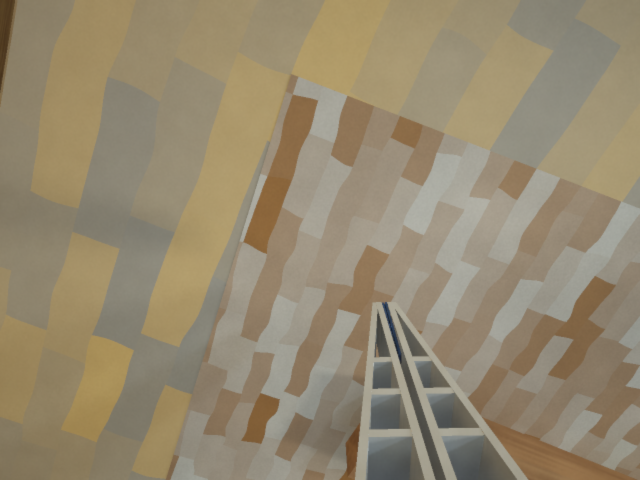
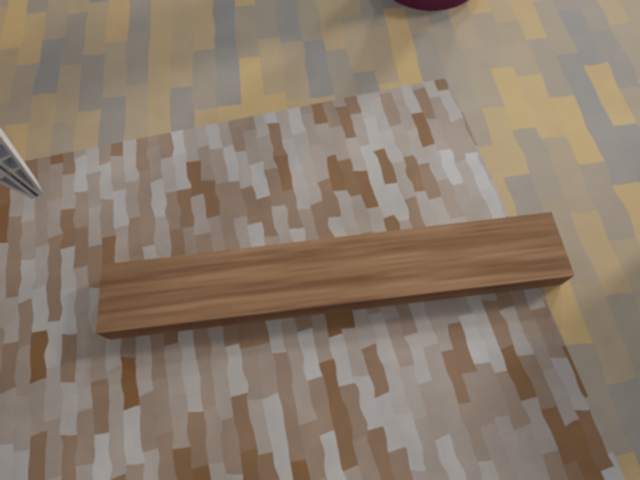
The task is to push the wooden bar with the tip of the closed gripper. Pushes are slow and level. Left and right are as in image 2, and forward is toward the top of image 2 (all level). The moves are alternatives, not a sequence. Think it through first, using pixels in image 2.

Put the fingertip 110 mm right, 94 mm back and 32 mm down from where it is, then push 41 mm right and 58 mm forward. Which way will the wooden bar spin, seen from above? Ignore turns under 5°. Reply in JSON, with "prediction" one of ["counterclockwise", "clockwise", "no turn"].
Center of mass: (333, 274)
Path: (218, 360) to (293, 264)
Looking along the push, its line passes 25 mm left of the center of mass.
Pushing on the left turns it clockwise.
Answer: {"prediction": "clockwise"}

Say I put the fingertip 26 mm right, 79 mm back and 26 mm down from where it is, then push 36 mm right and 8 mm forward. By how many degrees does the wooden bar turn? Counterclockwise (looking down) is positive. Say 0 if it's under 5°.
Center of mass: (333, 274)
Path: (72, 333) to (137, 318)
The line of the push goes through the center of mass.
That leaves almost no lever to turn it.
Answer: 0

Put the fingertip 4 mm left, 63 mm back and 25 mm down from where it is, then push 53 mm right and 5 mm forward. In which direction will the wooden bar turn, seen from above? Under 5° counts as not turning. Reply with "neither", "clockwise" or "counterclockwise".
Center of mass: (333, 274)
Path: (25, 304) to (117, 295)
The line of the push goes through the center of mass.
That leaves almost no lever to turn it.
Answer: neither

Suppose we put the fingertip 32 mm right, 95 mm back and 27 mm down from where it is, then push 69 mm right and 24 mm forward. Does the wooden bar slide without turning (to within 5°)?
Center of mass: (333, 274)
Path: (76, 362) to (203, 318)
The line of the push goes through the center of mass.
That leaves almost no lever to turn it.
Answer: Yes

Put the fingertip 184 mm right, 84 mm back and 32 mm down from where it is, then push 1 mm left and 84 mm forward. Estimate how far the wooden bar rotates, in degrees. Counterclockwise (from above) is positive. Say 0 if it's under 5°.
Center of mass: (333, 274)
Path: (348, 341) to (344, 210)
Looking along the push, its line passes 8 mm right of the center of mass.
Pushing on the right turns it counterclockwise.
Answer: 27
